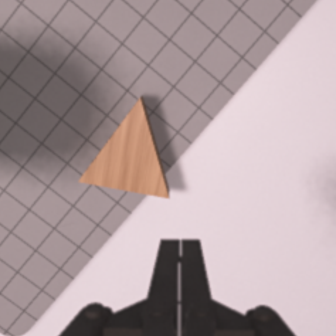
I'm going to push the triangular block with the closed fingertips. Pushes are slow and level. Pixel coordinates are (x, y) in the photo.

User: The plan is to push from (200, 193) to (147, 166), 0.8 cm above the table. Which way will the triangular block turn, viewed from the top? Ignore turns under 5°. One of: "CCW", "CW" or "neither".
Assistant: CW
